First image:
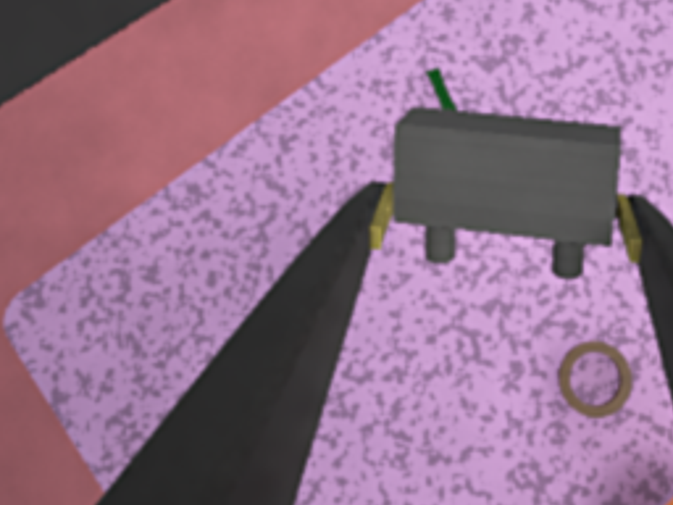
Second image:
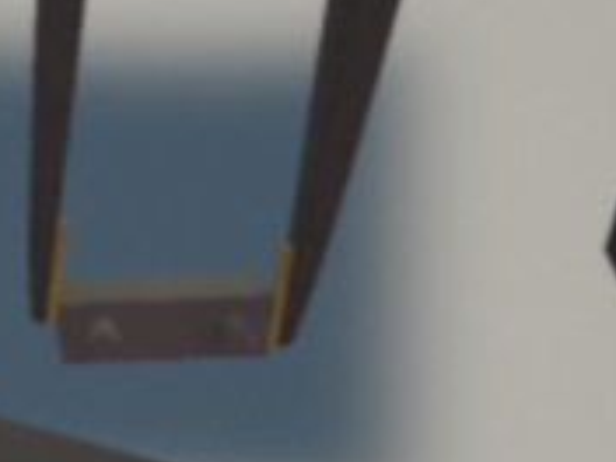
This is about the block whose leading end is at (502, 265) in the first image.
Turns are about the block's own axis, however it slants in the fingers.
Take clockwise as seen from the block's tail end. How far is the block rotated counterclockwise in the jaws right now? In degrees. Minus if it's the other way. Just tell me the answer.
-8
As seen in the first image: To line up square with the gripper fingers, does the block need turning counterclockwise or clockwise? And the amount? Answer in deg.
Counterclockwise, 8°
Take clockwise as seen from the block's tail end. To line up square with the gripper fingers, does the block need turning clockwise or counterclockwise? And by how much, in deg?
Counterclockwise, 8°
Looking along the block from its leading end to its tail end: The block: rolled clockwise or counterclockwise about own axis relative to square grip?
Counterclockwise
